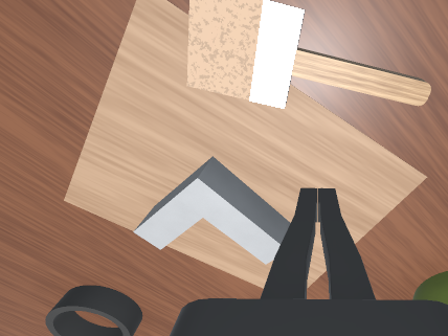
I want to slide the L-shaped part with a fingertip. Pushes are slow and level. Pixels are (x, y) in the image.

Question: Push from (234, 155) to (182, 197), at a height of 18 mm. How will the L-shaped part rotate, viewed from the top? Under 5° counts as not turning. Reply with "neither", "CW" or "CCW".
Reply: CCW
